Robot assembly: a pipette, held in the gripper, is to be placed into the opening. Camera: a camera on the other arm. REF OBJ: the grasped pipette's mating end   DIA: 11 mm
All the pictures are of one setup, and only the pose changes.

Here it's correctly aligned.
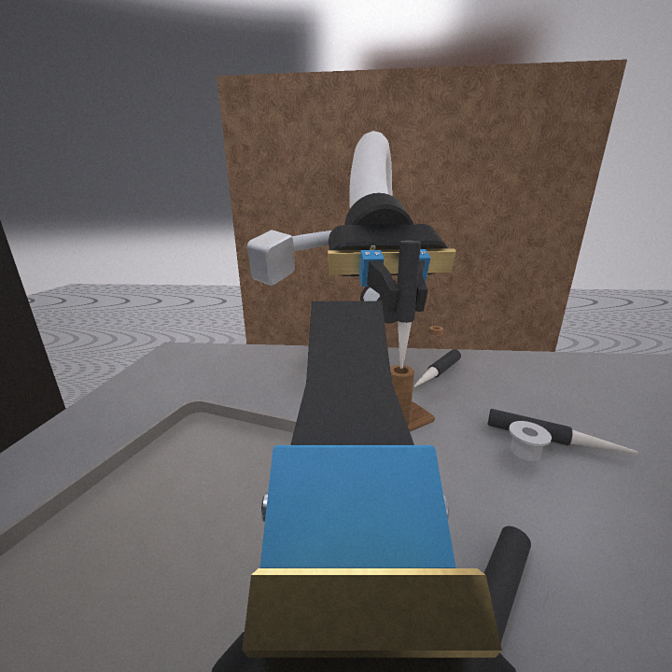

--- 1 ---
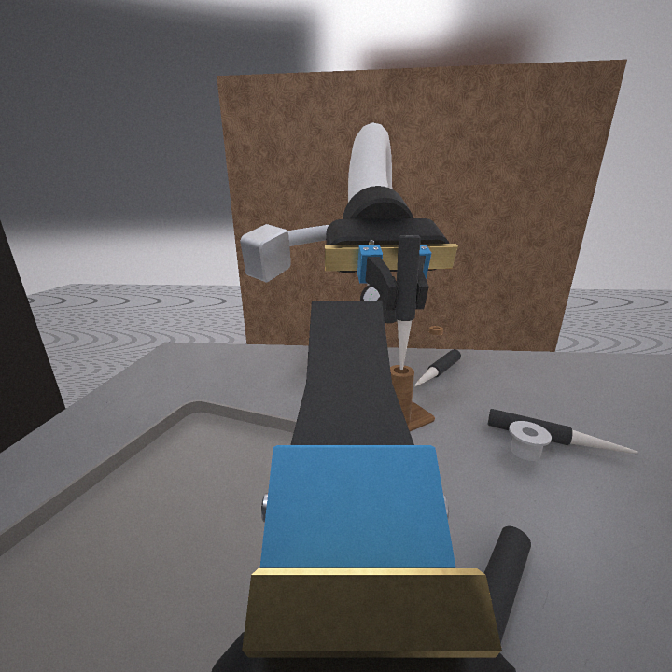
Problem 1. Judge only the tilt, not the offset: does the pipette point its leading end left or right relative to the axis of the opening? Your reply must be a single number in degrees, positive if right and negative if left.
0
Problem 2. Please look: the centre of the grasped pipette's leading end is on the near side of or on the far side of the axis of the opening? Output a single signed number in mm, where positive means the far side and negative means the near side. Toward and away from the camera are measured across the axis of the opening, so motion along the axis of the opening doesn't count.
-11.2
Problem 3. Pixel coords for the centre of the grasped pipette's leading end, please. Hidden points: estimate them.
x=401, y=369

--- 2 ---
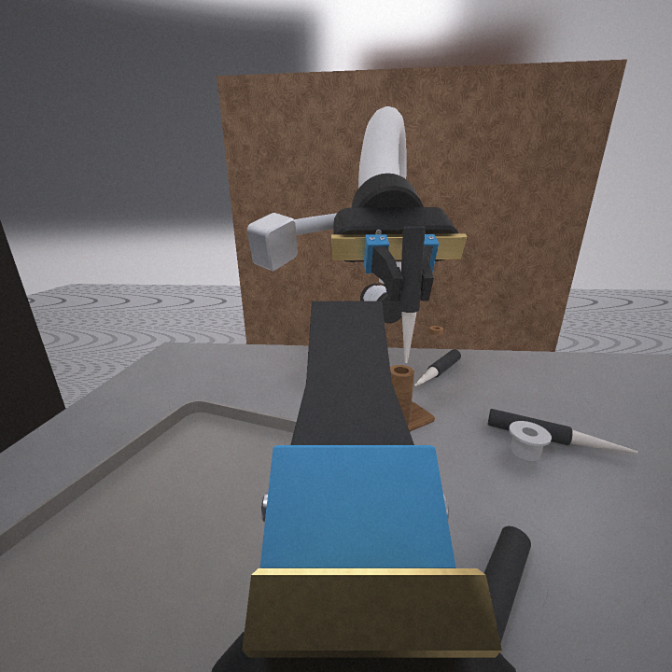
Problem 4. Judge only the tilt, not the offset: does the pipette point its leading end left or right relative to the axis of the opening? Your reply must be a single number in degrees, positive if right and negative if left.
1
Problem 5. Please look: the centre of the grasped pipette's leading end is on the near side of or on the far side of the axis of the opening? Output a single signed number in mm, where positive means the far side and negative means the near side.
-11.5
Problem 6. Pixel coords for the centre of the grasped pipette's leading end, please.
x=406, y=362

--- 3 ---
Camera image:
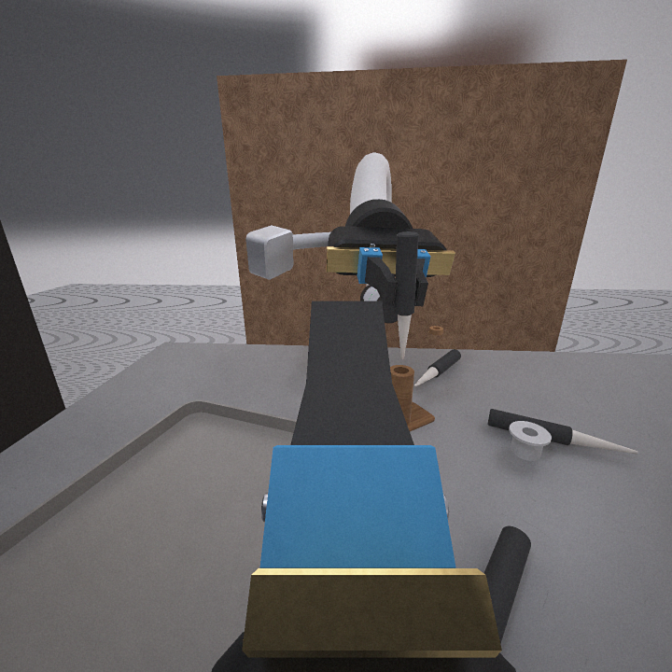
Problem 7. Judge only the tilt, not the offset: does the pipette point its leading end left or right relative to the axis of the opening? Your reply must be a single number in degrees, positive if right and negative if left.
1
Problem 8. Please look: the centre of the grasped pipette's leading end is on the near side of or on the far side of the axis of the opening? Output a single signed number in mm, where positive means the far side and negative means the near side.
3.5
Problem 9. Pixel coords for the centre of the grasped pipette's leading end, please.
x=402, y=358

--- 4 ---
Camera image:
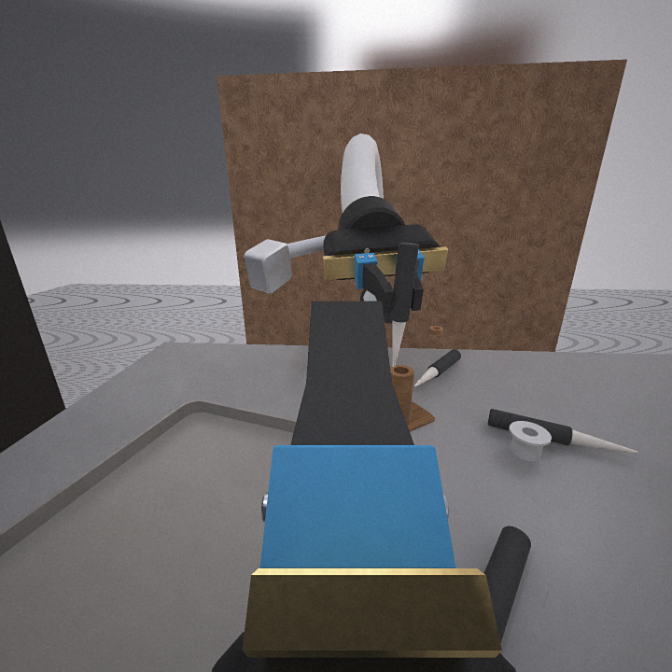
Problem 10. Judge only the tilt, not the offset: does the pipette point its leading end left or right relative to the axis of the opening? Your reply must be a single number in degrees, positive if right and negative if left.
-3
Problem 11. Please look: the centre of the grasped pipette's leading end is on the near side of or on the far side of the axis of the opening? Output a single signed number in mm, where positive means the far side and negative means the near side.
5.6
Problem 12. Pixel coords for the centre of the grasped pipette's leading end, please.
x=393, y=366

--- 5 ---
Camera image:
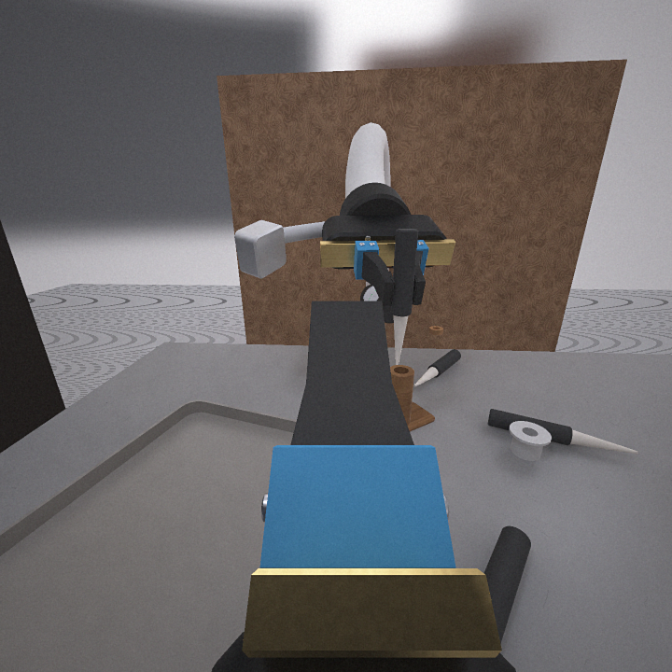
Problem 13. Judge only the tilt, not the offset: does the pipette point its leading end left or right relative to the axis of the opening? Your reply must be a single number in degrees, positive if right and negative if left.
-1
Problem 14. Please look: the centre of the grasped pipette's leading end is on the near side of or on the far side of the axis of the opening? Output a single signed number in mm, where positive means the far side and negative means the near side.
-13.1
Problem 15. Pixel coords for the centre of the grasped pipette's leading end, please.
x=397, y=364
